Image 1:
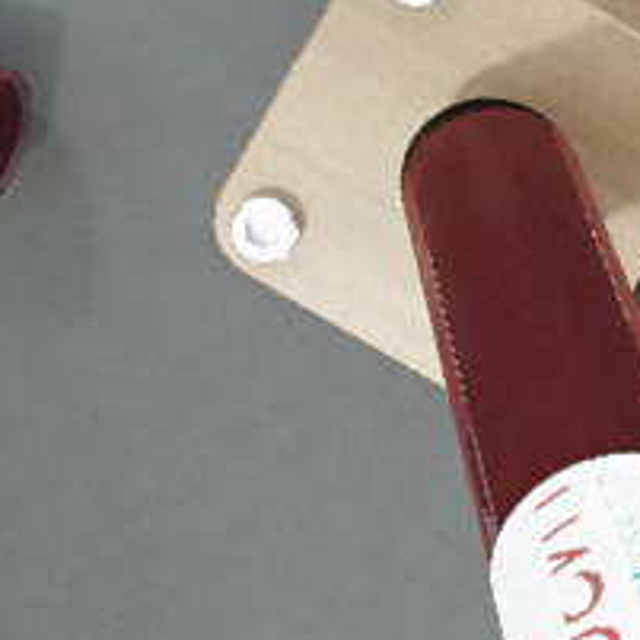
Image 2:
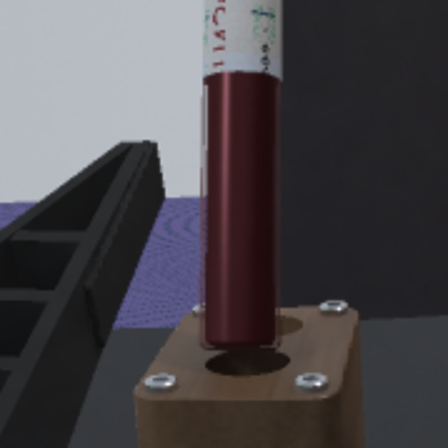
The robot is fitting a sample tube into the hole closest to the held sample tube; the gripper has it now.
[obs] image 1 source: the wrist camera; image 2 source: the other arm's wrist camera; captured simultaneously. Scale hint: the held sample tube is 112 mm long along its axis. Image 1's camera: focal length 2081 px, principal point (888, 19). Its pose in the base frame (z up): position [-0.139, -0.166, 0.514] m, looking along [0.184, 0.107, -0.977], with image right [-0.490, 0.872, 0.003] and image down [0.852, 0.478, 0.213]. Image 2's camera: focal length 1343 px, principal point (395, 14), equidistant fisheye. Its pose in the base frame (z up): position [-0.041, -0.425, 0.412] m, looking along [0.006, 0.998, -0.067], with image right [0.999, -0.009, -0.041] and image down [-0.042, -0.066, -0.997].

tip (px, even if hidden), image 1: (490, 183)
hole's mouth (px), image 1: (491, 186)
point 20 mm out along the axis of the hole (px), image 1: (447, 256)
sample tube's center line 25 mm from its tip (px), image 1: (536, 325)
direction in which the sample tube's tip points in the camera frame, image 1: [-0.31, -0.39, 0.86]
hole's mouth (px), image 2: (247, 362)
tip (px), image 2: (240, 349)
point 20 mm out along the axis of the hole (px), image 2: (241, 266)
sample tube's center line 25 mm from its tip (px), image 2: (240, 225)
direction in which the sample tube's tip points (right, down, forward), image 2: [0.02, 0.95, -0.31]
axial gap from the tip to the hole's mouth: 0.29 cm
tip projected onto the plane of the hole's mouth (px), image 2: (241, 362)
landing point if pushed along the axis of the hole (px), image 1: (496, 174)
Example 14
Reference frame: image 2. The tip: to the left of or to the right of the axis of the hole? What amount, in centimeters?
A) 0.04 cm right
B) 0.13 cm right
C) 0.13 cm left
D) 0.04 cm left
C
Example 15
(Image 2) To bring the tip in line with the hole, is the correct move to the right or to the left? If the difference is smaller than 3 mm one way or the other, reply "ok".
ok
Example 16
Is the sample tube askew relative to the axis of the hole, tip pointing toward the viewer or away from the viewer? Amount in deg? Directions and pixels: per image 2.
21 deg toward
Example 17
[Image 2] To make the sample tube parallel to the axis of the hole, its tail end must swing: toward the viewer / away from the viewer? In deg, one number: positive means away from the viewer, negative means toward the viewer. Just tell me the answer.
-21
